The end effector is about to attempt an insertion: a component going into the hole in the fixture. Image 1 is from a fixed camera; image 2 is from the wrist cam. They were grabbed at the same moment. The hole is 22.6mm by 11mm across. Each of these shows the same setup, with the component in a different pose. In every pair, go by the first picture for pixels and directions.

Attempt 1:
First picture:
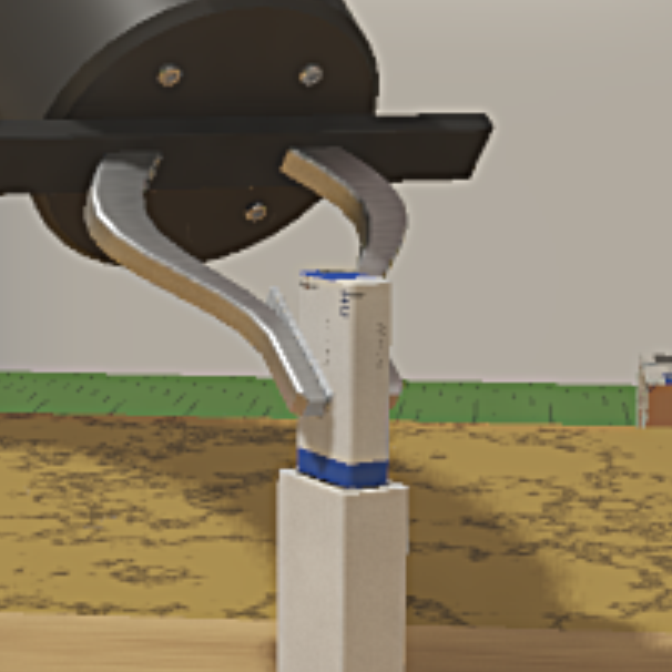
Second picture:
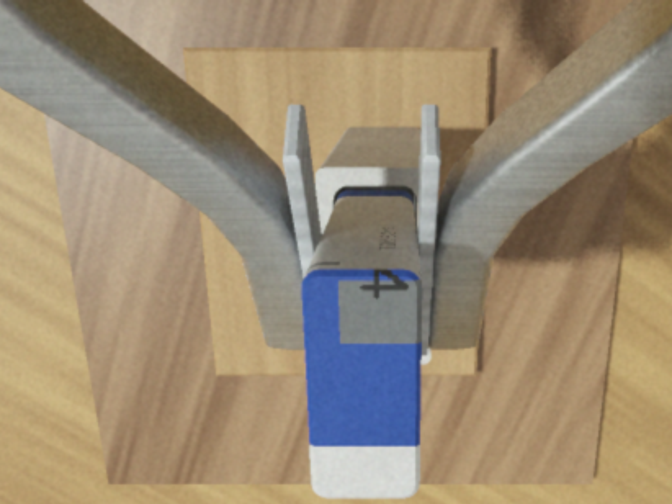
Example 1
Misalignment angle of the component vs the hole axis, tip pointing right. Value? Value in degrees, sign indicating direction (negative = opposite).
0
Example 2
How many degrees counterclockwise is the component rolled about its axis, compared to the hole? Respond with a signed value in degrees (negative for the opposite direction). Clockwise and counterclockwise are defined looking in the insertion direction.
0
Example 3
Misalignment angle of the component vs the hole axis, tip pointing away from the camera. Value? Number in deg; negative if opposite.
0
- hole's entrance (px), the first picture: x=342, y=478

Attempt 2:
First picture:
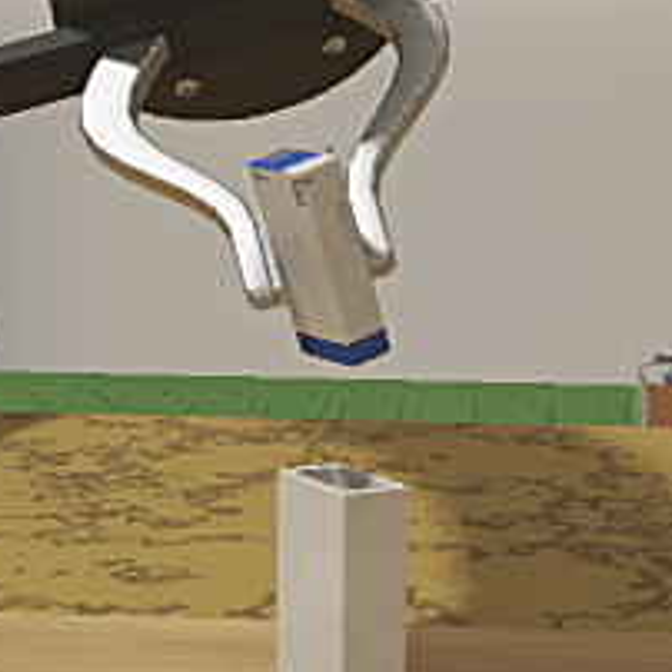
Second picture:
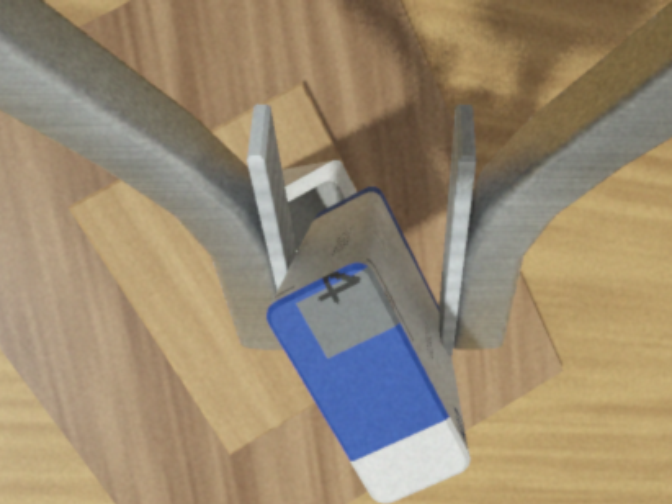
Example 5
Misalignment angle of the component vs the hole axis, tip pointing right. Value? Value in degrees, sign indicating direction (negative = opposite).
+16
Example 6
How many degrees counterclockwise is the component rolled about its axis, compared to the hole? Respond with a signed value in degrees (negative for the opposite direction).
0
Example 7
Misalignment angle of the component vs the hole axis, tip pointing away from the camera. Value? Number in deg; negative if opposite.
+10
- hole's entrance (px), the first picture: x=342, y=478

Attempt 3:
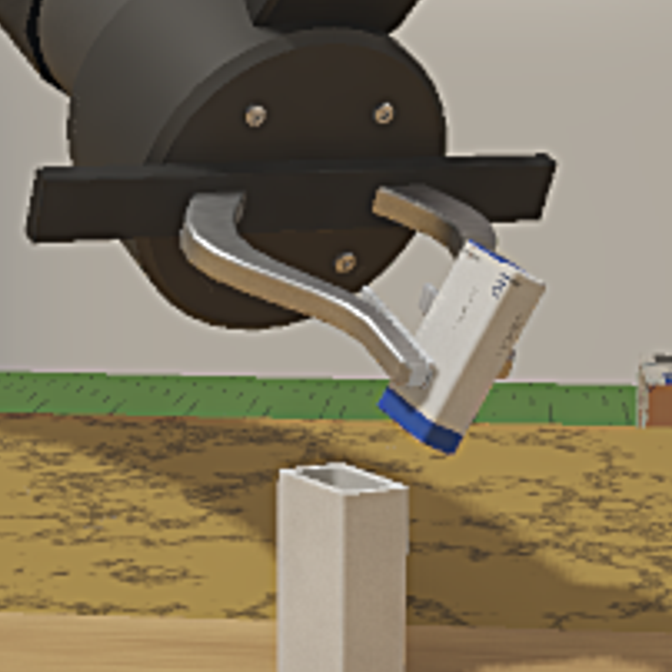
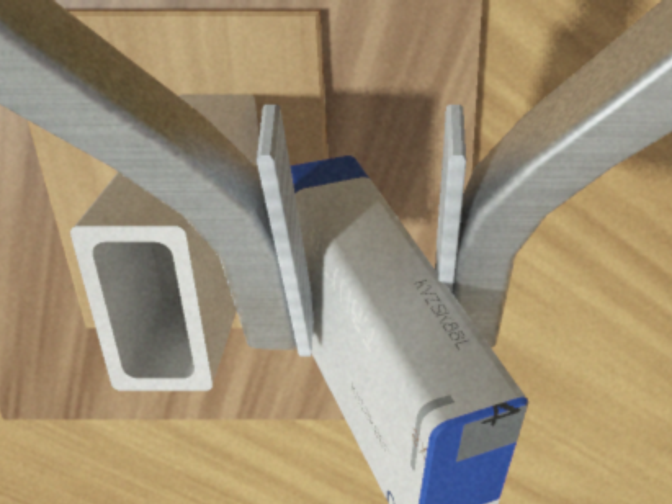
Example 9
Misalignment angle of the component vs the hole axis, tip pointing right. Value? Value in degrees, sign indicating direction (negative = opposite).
-28
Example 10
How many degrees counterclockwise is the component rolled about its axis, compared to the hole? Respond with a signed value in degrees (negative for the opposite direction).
-1
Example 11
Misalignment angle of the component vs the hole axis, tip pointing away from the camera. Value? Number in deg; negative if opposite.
-1
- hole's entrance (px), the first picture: x=342, y=478

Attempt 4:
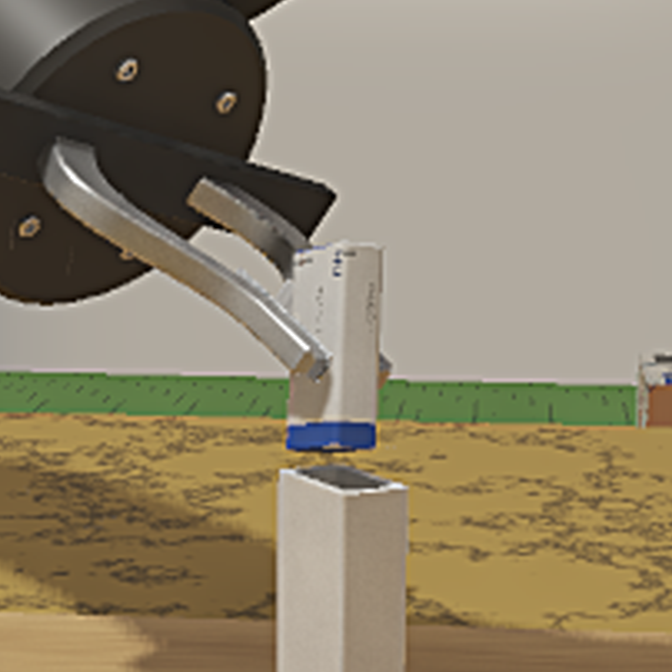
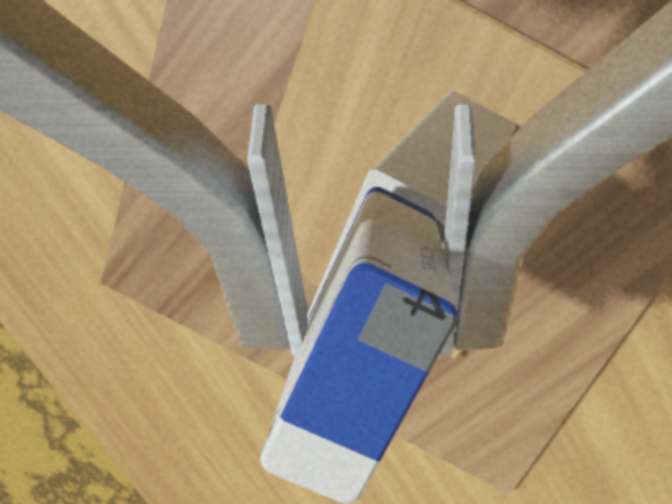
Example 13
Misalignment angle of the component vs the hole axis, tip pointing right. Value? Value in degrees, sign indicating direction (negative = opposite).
-2
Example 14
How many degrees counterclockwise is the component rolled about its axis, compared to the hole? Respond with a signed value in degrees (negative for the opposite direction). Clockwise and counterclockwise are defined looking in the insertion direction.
-1
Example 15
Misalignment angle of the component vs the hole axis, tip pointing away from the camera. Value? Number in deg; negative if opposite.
-15
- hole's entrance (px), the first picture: x=342, y=478

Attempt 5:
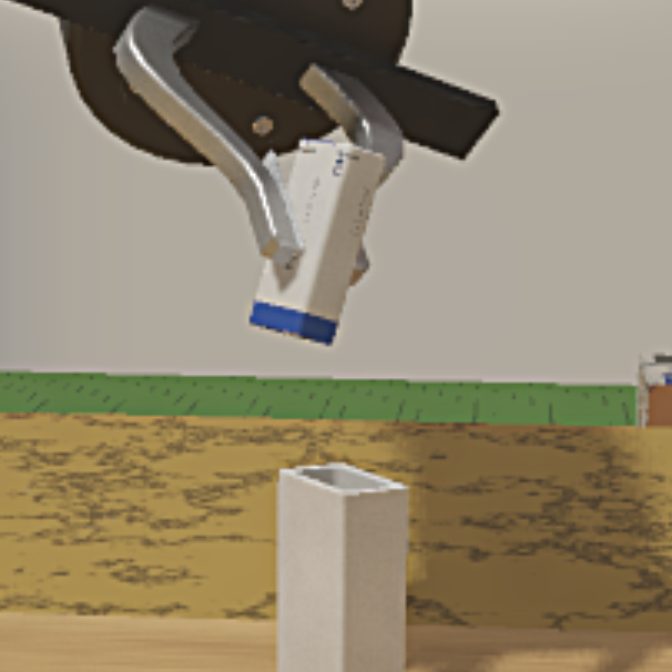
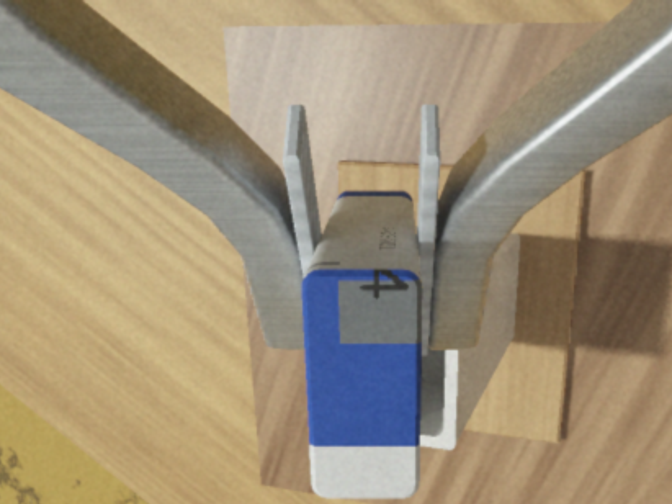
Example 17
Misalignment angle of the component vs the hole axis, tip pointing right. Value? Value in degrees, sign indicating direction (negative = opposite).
-15
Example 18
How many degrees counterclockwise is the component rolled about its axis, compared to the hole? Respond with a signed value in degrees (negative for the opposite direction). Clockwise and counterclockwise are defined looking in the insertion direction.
0
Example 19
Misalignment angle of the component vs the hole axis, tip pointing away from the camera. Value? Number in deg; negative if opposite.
-9
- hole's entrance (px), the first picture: x=342, y=478

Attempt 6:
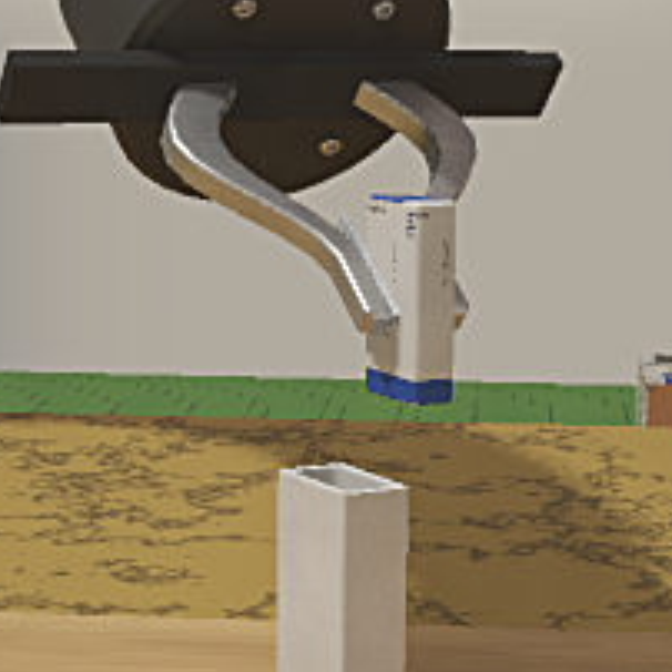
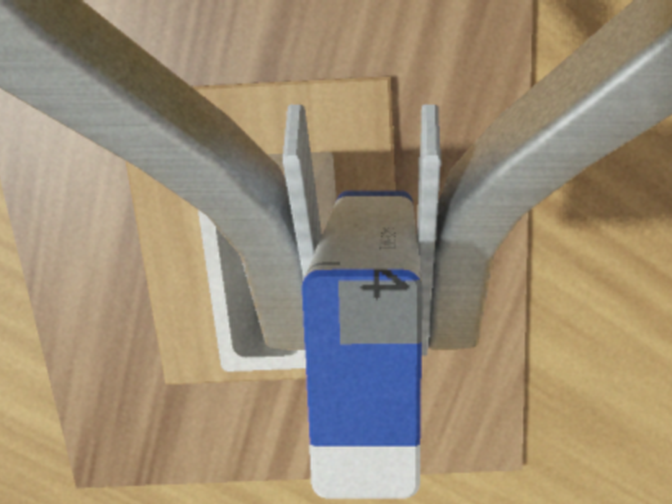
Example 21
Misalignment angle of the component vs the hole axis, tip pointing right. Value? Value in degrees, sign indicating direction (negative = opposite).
0
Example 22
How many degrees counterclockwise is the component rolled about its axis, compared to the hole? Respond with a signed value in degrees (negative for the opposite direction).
-3
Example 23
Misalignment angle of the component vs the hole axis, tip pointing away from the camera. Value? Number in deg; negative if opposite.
0
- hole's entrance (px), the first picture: x=342, y=478
